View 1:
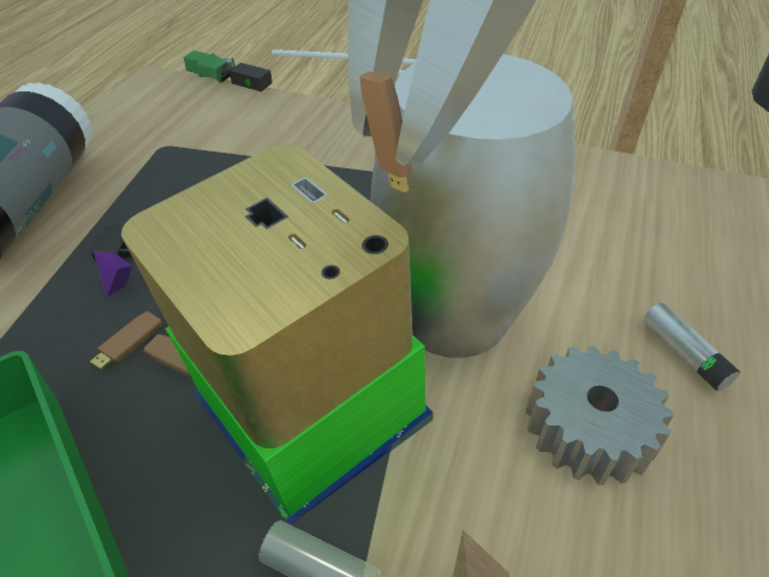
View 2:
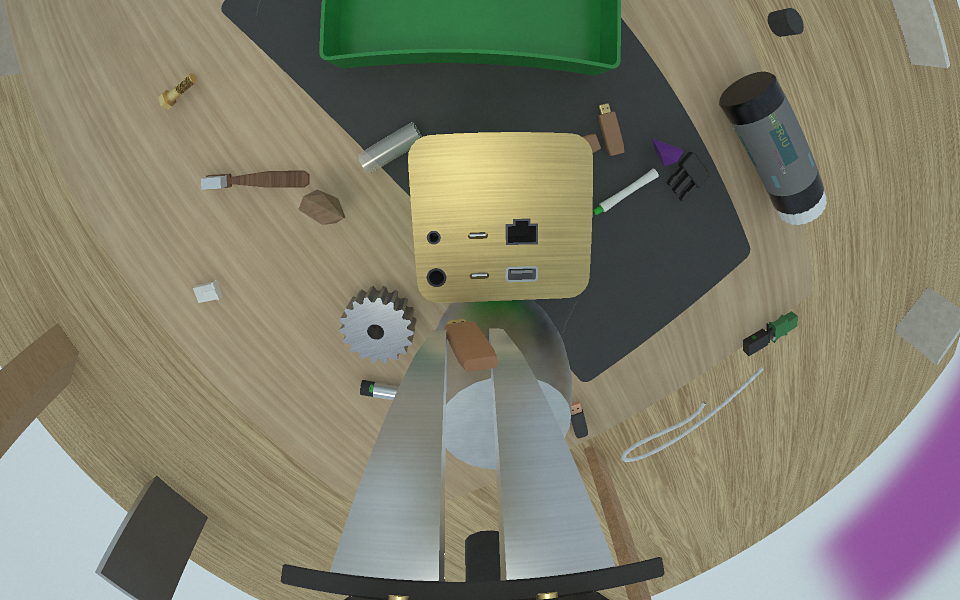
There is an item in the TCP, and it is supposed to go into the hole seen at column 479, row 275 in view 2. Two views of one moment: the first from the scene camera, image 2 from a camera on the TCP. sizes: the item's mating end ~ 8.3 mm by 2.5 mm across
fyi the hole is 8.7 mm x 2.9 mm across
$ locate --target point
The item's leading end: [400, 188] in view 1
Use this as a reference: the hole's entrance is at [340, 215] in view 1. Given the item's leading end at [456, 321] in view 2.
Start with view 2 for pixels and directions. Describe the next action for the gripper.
Swing the item's rear end 14° left, pivoting on its leading end. Move the item 11 mm right and 18 mm toward the camera. Then push it straight in.
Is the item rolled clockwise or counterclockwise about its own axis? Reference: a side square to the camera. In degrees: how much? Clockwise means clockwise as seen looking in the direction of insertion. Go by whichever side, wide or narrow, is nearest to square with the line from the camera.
26° clockwise
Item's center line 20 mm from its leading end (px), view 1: [387, 133]
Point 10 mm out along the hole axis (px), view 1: [337, 193]
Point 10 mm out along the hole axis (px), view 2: [480, 282]
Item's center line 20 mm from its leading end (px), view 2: [468, 341]
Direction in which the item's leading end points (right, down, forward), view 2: [-0.25, -0.35, 0.90]
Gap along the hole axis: 8 mm
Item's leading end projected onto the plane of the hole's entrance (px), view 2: [456, 314]
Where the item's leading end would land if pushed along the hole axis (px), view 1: [400, 207]
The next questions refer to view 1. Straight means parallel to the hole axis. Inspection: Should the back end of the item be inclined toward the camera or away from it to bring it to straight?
The back end should be inclined 12° toward the camera.
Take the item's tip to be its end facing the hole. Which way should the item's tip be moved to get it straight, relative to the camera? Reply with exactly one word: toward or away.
away
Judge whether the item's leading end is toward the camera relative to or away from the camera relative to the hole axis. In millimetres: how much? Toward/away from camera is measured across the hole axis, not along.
1 mm away
